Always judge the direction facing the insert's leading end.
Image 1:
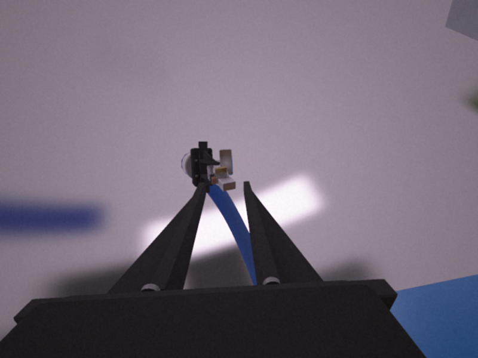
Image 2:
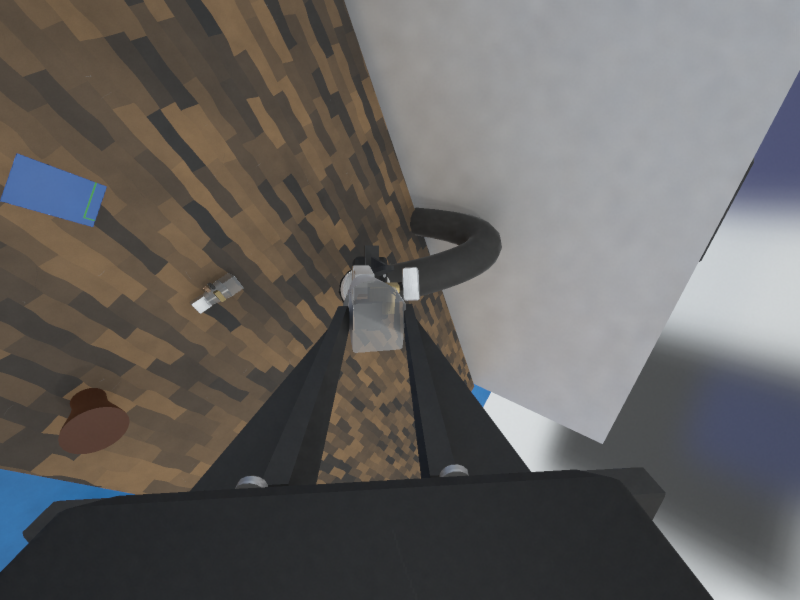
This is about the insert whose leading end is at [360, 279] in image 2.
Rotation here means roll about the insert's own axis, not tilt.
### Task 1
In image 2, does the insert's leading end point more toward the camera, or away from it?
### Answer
away
